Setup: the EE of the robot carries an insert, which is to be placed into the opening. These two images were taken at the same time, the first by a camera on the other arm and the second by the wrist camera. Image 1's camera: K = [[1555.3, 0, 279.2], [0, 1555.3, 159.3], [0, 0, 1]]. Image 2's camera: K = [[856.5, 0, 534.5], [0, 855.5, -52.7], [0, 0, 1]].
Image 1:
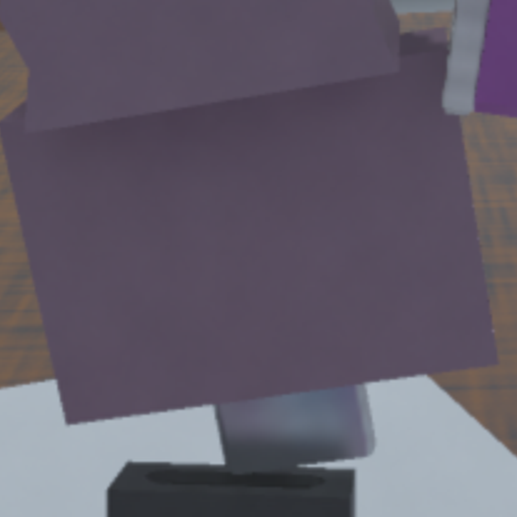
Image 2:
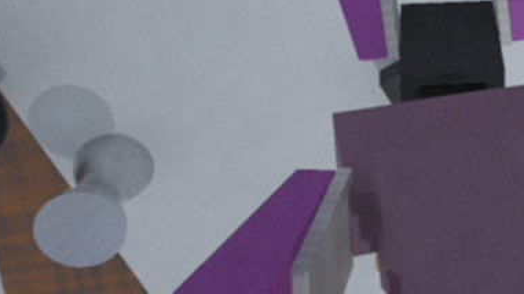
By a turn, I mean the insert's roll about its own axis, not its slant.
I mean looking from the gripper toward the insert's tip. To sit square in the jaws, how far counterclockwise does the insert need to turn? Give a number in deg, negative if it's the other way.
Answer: -2
